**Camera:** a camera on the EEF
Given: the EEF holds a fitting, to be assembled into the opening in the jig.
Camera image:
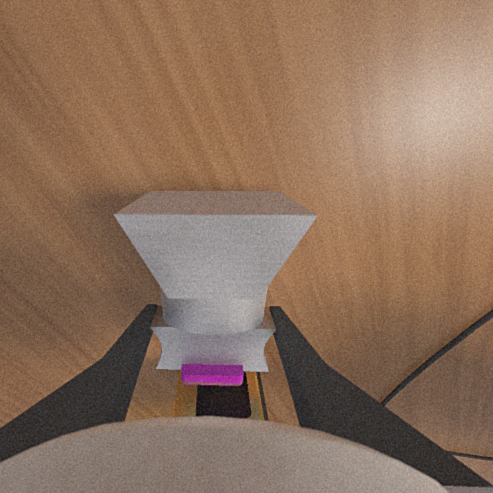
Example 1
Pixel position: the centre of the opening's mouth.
(222, 393)

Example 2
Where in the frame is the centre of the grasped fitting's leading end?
(212, 367)

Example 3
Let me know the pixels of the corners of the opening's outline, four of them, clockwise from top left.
(198, 373), (245, 369), (252, 418), (195, 421)

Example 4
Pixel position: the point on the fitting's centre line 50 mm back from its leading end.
(213, 268)

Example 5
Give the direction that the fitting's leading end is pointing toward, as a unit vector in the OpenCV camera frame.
[0.00, 0.86, 0.51]

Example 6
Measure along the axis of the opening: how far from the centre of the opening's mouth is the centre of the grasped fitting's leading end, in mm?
17.9 mm

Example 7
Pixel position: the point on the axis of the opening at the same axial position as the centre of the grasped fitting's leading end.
(217, 370)

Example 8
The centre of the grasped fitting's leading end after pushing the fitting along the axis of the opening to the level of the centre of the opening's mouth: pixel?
(217, 390)

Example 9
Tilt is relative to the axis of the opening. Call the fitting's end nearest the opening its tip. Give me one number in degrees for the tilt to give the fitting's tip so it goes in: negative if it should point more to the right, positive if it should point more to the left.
-9°

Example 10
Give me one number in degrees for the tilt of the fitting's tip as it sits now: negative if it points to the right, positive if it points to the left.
+9°

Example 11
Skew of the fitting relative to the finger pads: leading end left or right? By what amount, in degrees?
0 degrees

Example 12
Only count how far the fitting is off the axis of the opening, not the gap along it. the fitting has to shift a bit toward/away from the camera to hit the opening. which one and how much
toward, 2.2 mm

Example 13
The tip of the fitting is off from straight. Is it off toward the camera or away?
toward

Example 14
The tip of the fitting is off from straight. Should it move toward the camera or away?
away
